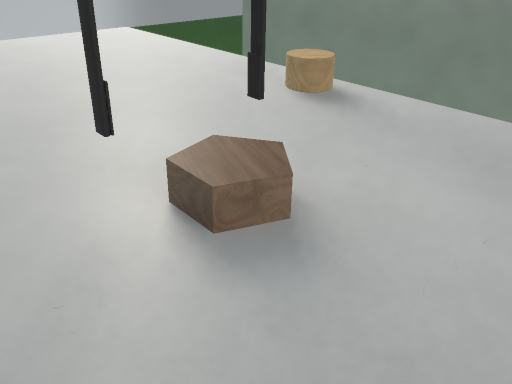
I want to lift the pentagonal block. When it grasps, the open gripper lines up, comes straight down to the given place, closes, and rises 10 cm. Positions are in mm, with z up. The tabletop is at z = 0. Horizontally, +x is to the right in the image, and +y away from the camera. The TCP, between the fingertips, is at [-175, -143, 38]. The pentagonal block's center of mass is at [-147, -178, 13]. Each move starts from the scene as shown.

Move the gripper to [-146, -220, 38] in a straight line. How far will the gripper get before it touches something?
All the way

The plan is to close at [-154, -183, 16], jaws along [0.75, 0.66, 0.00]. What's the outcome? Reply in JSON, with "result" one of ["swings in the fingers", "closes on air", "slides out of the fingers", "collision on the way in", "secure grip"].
{"result": "secure grip"}

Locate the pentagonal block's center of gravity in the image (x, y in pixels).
[233, 179]
